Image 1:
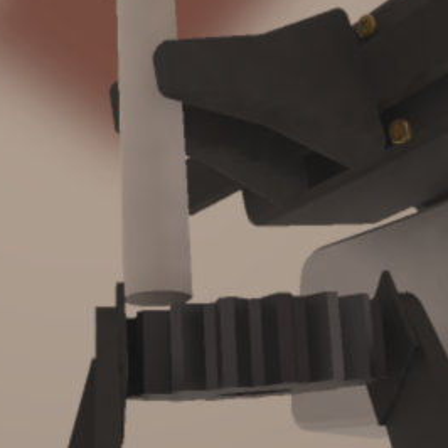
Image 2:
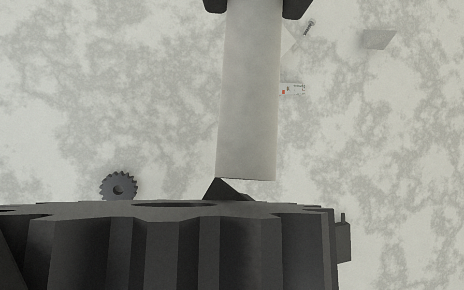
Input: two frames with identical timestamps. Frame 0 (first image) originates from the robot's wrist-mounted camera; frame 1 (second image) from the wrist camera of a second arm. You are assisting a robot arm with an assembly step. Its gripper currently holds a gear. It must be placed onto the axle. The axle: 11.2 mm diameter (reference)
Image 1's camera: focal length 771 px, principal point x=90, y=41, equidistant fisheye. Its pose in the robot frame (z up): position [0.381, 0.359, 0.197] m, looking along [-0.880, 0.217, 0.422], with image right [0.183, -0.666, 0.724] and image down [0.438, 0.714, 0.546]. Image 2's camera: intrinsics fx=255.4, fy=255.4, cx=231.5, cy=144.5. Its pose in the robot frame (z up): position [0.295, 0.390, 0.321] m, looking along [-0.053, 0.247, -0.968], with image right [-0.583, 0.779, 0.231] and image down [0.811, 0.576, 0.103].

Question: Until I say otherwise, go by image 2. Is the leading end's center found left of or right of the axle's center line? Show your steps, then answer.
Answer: Leading end at x=176, y=204, axle at x=244, y=179
Gap along the axis ≈ 4.2 mm
Pushed straight on, it lands at x=179, y=173
Its miss has a component of 64.9 px left
Scale that way ≈ 6.22 px/mm
Offset = 64.9 / 6.22 = 10.4 mm
Answer: Left
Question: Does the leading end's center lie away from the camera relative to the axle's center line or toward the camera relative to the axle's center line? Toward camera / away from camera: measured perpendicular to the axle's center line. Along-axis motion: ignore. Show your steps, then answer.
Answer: Image 2: leading end at x=176, y=204, axle at x=244, y=179
Image 1: leading end at x=251, y=316, axle at x=157, y=299
Let g be the gap along the axis, d the offset away from image 2's camera, and s the offset to the right in image 2
s ≈ -10.4 mm
In image 2 it looks 4.0 mm out along the axis: 1.0 g + 0.02 d = 4.0
In image 1 it looks 14.5 mm across the axis (right is positive): -0.81 d - 0.59 s = 14.5
Solving: g = 4.2 mm, d = -10.3 mm
Answer: Toward
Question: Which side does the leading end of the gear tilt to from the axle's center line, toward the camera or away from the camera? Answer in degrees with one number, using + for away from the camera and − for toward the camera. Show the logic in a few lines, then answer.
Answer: Leading end at x=176, y=204
10 mm back along its center line: x=172, y=282
If it were straight, that would be at x=168, y=281
The difference has a component of 1.1 px toward the camera
At about 3.24 px/mm, that's 1.1 / 3.24 = 0.3 mm
Its back end leans asin(0.3 / 10) = 2° that way, so its leading end points away from the camera
Answer: 2
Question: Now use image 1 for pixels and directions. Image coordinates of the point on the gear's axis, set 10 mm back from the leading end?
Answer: x=255, y=379
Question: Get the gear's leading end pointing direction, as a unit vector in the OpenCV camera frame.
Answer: [0.00, -0.87, 0.49]
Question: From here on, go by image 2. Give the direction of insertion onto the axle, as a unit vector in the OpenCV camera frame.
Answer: [0.06, -0.99, 0.15]
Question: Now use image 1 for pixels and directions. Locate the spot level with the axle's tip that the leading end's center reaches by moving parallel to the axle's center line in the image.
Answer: x=249, y=290
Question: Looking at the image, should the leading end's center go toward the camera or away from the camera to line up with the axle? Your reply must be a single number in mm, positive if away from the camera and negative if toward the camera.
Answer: 1.5
